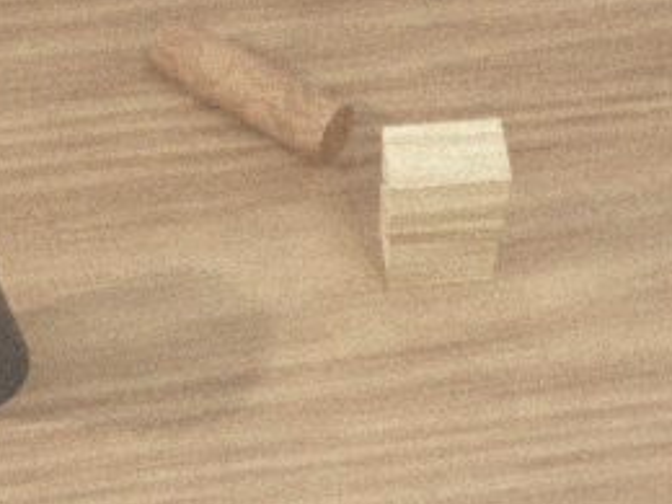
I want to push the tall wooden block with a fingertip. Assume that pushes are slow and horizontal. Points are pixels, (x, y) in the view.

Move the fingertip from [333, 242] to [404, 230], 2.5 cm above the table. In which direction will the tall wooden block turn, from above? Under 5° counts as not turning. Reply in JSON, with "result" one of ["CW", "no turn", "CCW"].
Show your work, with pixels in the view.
In the view, it goes mostly right.
The center of mass is at [440, 208]. Projected to the push's height, it's at [438, 223].
The push's line passes through the center of mass.
Pushing right, through the center of mass, slides it with almost no turn.
Answer: {"result": "no turn"}
